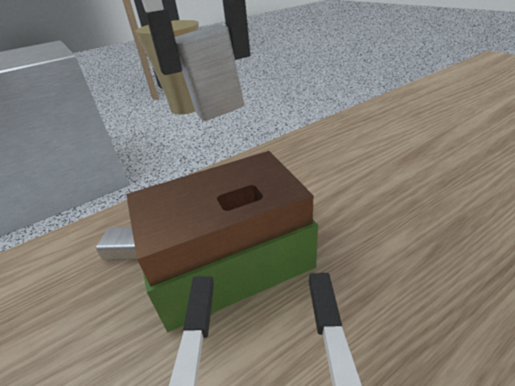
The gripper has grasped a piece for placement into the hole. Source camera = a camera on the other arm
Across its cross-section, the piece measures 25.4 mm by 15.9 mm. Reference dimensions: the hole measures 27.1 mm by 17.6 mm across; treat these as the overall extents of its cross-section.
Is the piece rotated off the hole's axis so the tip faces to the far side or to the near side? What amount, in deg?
Far side, 2°
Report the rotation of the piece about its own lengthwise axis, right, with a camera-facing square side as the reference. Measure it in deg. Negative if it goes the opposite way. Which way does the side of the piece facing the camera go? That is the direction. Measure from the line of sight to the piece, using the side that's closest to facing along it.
14
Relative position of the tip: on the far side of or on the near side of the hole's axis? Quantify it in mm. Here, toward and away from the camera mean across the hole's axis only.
Far side, 11.8 mm
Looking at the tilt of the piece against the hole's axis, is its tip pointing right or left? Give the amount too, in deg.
Right, 6°
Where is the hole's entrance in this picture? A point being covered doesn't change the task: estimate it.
[239, 197]
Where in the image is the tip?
[220, 109]
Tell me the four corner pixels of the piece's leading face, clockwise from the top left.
[194, 112], [235, 97], [246, 105], [203, 122]
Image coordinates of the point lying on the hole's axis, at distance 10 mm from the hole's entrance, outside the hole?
[237, 184]
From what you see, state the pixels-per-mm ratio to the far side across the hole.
1.0
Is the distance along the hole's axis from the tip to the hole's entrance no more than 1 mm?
No
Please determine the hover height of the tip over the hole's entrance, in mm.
54.2 mm
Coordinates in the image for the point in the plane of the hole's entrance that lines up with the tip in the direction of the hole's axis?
[233, 187]
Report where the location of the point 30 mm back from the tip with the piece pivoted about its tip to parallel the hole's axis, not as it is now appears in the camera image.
[210, 51]
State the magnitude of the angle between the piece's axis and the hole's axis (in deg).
6°
